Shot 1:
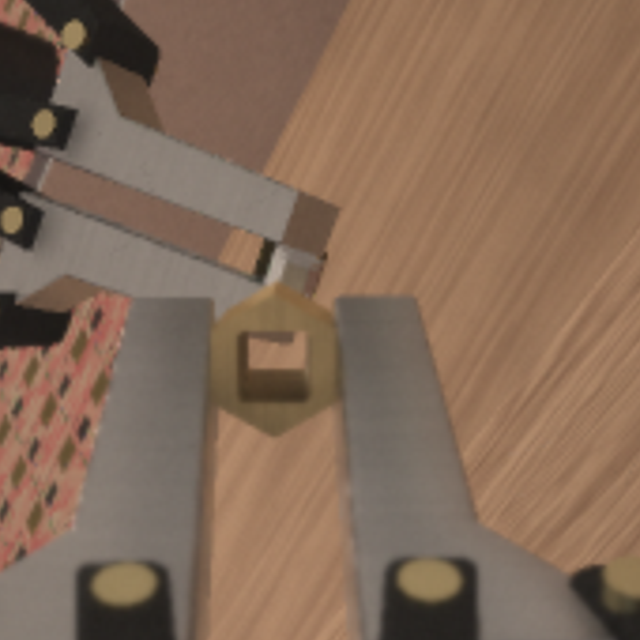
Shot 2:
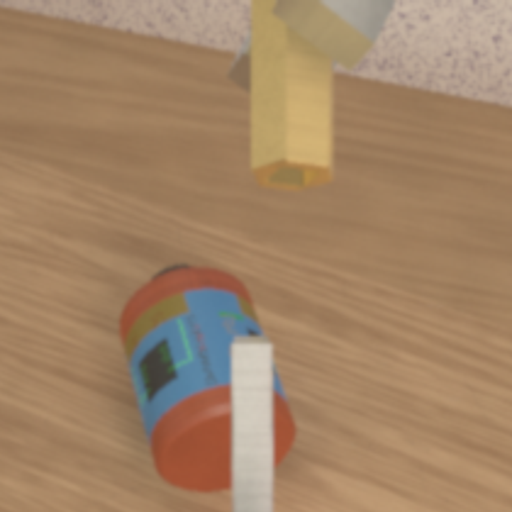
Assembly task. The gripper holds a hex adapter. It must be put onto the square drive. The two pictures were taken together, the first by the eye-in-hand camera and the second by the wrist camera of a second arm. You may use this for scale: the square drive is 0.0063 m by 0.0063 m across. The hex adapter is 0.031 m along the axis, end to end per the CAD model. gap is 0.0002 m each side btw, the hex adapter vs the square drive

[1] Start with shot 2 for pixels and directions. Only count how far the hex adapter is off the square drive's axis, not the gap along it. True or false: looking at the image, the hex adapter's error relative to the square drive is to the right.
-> True
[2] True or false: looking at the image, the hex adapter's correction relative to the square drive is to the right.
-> False
